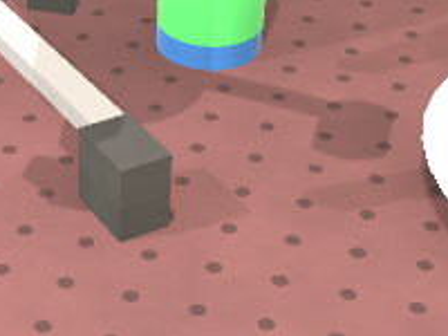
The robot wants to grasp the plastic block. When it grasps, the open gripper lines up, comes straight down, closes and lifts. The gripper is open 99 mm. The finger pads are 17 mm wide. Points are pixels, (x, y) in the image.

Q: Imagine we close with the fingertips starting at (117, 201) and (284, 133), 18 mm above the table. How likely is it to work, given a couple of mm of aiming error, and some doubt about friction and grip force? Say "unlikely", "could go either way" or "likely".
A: unlikely
